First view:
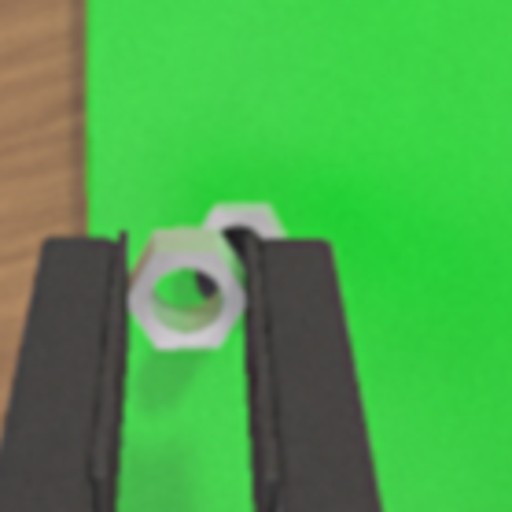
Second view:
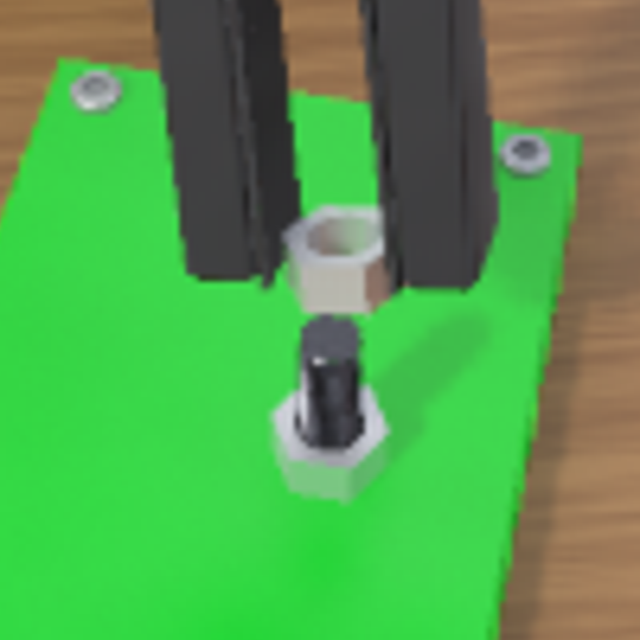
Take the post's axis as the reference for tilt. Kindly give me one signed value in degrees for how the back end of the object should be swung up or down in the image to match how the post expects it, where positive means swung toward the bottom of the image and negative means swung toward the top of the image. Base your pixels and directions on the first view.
-15°
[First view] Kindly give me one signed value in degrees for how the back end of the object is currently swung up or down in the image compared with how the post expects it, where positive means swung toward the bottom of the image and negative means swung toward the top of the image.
+15°
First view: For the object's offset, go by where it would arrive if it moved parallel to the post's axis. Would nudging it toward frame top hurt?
Yes
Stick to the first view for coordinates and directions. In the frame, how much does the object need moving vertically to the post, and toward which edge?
3 mm, toward the bottom edge
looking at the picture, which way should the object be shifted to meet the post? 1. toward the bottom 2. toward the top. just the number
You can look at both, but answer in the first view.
1
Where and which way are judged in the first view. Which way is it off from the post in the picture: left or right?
Left
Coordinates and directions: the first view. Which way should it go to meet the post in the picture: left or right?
Right
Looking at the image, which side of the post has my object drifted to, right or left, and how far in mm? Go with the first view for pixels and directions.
Left, 2 mm
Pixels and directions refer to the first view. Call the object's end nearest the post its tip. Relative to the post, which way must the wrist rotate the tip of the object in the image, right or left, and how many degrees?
Right, 9 degrees
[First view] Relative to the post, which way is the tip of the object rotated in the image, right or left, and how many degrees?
Left, 9 degrees
